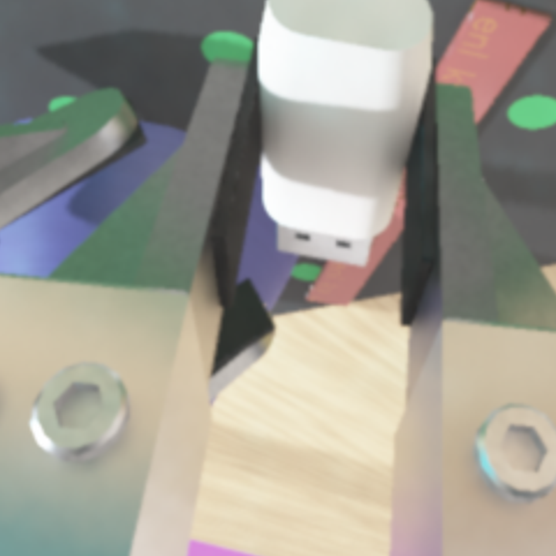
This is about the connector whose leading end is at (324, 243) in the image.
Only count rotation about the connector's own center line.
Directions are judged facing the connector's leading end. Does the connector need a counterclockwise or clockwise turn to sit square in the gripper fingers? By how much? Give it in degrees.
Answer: clockwise, 5°
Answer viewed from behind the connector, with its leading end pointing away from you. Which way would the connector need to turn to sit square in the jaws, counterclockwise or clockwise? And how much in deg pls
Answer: counterclockwise, 5°
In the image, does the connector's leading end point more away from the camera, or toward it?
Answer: away
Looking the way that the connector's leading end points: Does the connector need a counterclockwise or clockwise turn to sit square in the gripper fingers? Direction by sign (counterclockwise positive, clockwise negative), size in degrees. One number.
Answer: 5
